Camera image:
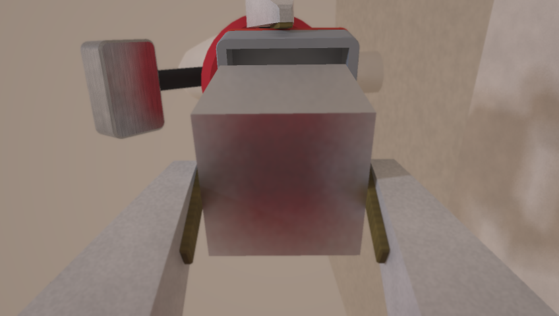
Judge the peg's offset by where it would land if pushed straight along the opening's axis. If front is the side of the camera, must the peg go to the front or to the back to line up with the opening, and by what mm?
To the back, 1.3 mm.
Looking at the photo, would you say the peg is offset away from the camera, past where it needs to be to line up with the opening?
No
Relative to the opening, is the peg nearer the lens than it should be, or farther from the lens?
Nearer
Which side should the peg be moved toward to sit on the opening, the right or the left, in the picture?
right
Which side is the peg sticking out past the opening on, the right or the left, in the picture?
left
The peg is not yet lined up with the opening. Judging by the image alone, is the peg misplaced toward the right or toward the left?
Toward the left
